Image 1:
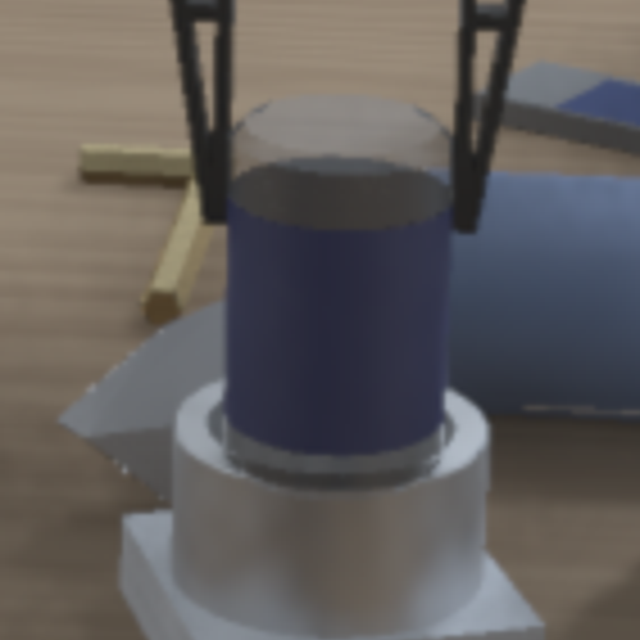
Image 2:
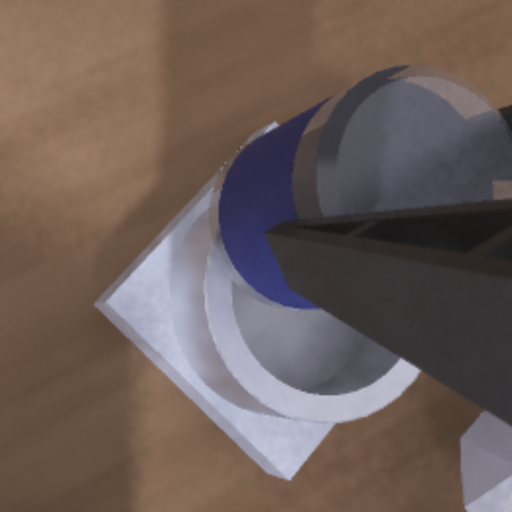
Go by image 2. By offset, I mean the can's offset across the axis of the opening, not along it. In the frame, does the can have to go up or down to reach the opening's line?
It has to go down in the frame.
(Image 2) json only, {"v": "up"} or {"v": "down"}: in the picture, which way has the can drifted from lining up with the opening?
{"v": "up"}
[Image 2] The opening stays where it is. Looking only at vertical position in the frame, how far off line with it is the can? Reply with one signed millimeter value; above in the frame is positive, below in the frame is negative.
+13.0 mm
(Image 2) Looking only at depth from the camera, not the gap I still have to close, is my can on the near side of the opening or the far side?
It's on the near side.
